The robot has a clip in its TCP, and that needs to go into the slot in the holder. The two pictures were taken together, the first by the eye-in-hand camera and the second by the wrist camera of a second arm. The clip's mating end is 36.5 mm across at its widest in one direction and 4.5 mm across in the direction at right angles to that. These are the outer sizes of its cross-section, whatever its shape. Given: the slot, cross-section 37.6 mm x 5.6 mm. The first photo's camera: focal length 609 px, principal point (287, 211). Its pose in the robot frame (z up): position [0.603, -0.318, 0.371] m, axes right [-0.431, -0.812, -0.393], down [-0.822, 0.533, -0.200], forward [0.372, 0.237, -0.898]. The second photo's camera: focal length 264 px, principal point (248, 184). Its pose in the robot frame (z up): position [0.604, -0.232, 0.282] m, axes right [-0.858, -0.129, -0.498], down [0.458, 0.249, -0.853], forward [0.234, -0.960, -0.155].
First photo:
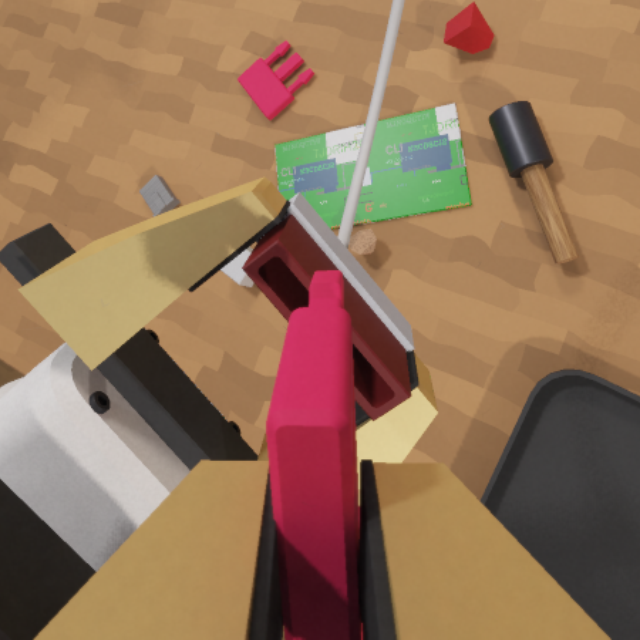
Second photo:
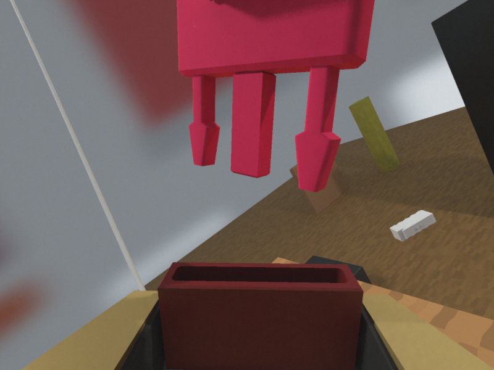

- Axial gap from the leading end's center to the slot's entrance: 21 mm
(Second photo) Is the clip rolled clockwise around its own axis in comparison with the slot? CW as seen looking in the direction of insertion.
Yes
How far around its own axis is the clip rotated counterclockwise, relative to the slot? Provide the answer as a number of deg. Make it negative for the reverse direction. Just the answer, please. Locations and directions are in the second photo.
-37
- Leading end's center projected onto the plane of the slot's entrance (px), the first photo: (339, 313)
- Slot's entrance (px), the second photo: (258, 274)
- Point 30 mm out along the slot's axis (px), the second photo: (258, 136)
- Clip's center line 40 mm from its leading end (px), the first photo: (320, 572)
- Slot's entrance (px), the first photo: (327, 333)
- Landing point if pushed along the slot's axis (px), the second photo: (250, 262)
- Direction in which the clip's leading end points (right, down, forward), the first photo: [0.10, -0.28, 0.96]
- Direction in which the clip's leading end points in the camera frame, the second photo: [-0.04, 0.96, 0.26]
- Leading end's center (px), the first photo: (333, 364)
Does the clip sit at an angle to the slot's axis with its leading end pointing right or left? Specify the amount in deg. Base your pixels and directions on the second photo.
Left, 3 deg
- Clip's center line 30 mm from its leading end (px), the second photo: (257, 18)
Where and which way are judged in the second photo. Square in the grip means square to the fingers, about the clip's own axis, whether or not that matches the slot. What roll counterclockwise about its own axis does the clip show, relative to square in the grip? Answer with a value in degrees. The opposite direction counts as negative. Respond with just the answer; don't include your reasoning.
3
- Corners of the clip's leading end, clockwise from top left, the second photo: (192, 164), (206, 162), (326, 187), (316, 192)
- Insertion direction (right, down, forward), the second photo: [0.01, 0.97, 0.25]
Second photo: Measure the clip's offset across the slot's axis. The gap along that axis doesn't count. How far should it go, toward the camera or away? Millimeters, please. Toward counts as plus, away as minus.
+5 mm
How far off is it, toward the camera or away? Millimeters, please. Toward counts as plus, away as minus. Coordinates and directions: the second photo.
-5 mm
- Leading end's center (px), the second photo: (250, 174)
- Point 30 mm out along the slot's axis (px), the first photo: (313, 418)
